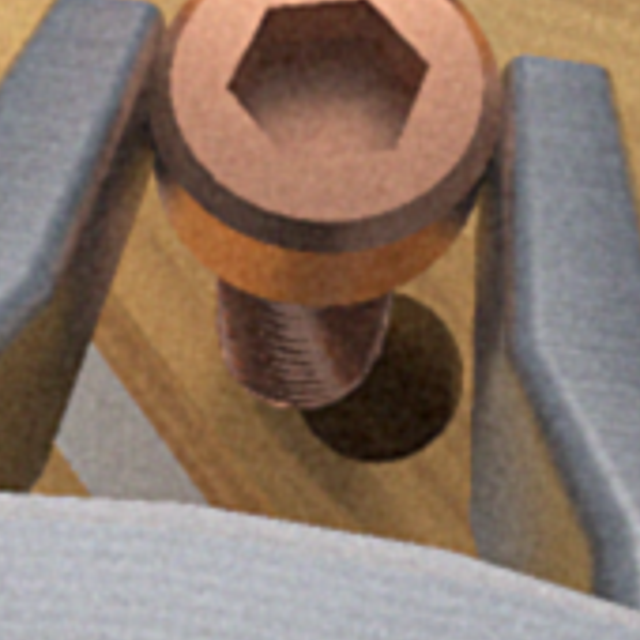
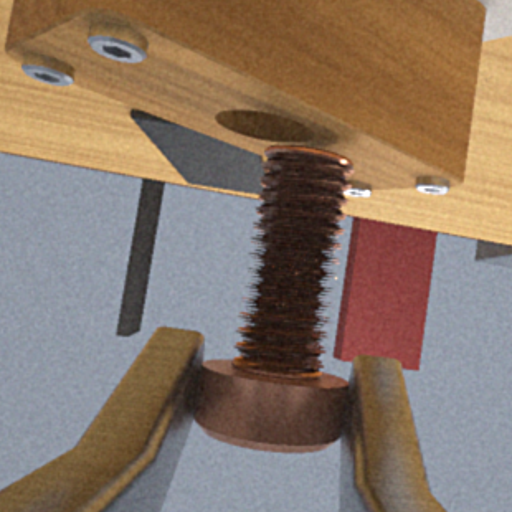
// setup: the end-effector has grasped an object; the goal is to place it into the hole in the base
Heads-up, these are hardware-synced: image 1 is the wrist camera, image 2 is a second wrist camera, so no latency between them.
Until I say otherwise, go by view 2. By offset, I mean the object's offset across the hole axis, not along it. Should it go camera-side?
Yes.
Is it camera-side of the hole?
No.
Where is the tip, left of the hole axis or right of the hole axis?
right
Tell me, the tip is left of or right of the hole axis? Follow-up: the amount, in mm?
8 mm right
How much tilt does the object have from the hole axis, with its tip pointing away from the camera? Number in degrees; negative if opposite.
-2.6
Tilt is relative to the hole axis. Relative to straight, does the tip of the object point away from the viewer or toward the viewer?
toward
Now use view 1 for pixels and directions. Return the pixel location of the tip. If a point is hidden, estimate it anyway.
[300, 328]
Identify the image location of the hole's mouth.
[378, 373]
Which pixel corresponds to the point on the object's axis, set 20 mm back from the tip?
[310, 241]
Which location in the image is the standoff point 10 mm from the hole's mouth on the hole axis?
[386, 340]
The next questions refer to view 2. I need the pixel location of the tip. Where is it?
[309, 156]
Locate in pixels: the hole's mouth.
[264, 127]
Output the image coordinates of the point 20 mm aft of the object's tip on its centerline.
[291, 272]
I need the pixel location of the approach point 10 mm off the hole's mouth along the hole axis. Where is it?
[255, 186]
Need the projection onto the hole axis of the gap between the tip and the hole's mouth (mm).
3
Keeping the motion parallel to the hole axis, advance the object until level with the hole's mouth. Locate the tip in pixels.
[312, 139]
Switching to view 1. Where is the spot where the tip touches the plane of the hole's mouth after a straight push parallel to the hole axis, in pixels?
[299, 338]
